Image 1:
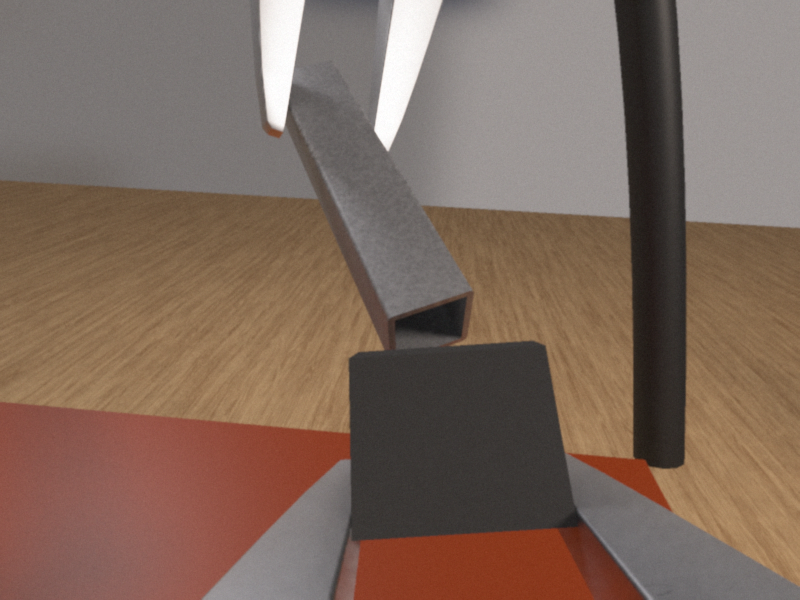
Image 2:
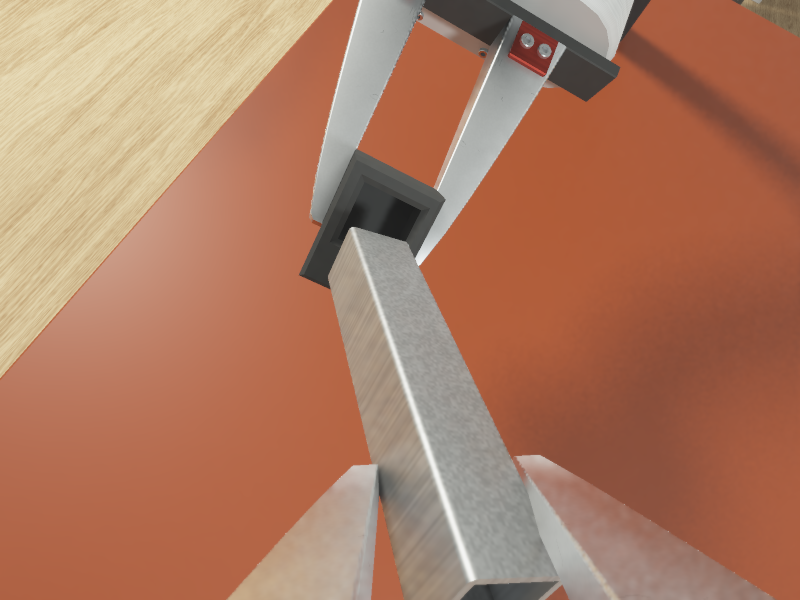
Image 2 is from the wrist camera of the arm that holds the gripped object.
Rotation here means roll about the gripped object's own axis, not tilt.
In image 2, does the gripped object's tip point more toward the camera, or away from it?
Away
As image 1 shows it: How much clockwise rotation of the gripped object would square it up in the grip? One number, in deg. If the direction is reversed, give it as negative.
+29
